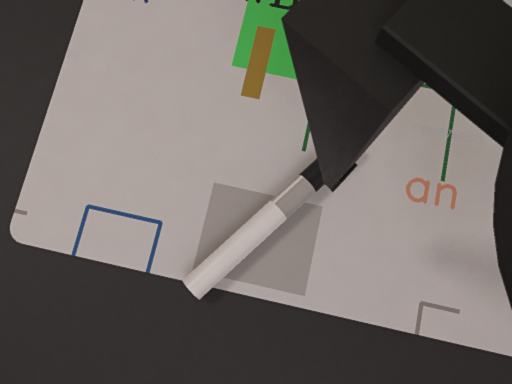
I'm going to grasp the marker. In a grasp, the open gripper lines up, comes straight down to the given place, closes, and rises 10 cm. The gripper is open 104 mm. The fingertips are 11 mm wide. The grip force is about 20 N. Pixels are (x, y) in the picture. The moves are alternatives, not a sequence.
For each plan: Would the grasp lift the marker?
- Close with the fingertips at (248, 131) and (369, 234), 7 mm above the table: Yes
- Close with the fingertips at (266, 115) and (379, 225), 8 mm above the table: Yes
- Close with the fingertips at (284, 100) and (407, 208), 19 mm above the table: No
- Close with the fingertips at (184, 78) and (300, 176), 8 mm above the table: No
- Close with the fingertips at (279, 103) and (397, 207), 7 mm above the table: Yes
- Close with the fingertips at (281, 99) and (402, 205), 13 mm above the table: No
